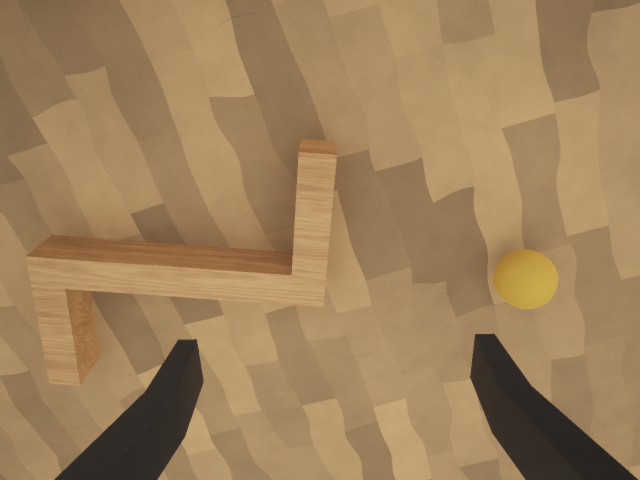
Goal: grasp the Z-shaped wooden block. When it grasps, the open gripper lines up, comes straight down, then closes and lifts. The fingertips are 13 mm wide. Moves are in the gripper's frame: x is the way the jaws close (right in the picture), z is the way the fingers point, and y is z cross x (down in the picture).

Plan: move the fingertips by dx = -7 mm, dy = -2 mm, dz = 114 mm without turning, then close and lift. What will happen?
The fingers miss it, and close on air.

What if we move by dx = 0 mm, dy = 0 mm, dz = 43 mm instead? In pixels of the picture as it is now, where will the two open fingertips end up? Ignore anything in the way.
(231, 275) and (436, 271)

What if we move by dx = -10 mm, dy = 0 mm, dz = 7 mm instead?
(165, 345) and (423, 340)

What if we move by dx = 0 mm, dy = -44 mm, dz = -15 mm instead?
(148, 214) and (519, 204)

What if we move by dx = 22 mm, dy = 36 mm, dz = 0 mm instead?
(299, 469) and (542, 466)

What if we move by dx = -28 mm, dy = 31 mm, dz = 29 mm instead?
(146, 384) and (349, 380)

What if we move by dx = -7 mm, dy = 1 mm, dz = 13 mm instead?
(186, 333) and (432, 329)
